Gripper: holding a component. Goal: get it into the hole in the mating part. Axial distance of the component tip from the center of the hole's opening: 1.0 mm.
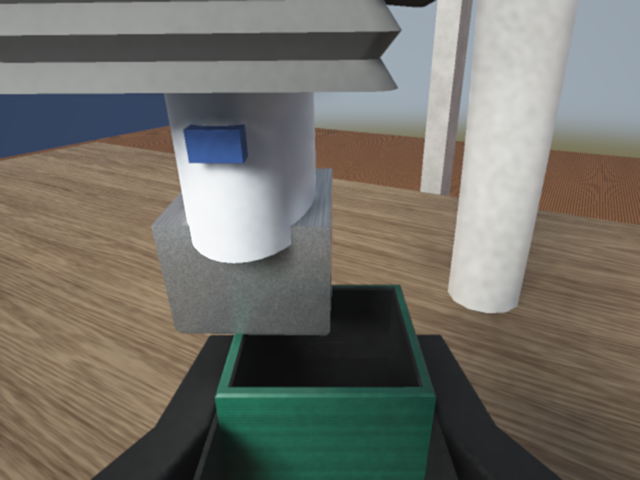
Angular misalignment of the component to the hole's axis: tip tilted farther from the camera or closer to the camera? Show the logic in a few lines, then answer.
Tip at (264, 292)
30 mm back along its center line: (250, 141)
If it were straight, that would be at (253, 138)
The difference has a component of 2.3 px closer to the camera
At about 1.27 px/mm, that's 2.3 / 1.27 = 1.8 mm
Its tail end leans asin(1.8 / 30) = 3° that way, so its tip points farther from the camera
Answer: Farther
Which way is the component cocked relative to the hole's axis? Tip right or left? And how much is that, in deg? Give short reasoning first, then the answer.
Tip at (264, 292)
30 mm back along its center line: (250, 141)
If it were straight, that would be at (253, 138)
The difference has a component of 2.5 px left
At about 6.11 px/mm, that's 2.5 / 6.11 = 0.4 mm
Its tail end leans asin(0.4 / 30) = 1° that way, so its tip points right
Answer: 1° right
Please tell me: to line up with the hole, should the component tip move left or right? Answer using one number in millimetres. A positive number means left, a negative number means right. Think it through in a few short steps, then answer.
Tip at (264, 292), hole at (325, 328)
Gap along the axis ≈ 1.0 mm
Pushed straight in, it lands at (265, 296)
Its miss has a component of 58.5 px left
Scale that way ≈ 5.36 px/mm
Offset = 58.5 / 5.36 = 10.9 mm
Answer: -10.9
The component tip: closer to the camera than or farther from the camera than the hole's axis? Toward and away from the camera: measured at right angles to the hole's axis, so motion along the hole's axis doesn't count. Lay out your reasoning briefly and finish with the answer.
Tip at (264, 292), hole at (325, 328)
Gap along the axis ≈ 1.0 mm
Pushed straight in, it lands at (265, 296)
Its miss has a component of 35.0 px farther from the camera
Scale that way ≈ 3.0 px/mm
Offset = 35.0 / 3.0 = 11.7 mm
Answer: Farther
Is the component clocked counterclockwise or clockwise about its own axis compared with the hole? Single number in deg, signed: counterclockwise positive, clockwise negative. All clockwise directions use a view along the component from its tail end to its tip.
-2
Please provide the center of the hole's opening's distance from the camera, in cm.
7.7 cm
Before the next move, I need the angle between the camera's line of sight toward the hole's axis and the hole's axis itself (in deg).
54
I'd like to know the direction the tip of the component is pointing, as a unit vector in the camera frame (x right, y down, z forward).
[0.01, 0.87, 0.49]
